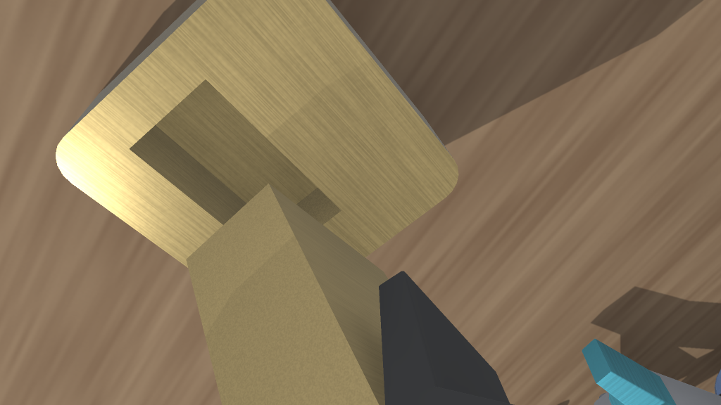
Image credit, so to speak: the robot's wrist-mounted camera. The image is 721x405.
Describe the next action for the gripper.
Tilt the held part's tail end 15° to the left and 7° toward the viewer, pivoting on its tip. Move the held part 10.3 mm to the left and 12.2 mm toward the viewer. Then guide it straight in.
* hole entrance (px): [242, 181]
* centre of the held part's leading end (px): [296, 266]
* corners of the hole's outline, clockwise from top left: [129, 148], [205, 79], [341, 210], [272, 264]
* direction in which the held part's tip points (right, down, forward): [-0.40, -0.57, 0.72]
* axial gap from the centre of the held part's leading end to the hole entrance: 12.4 mm
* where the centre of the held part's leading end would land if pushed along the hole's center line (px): [293, 231]
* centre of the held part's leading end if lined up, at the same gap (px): [239, 214]
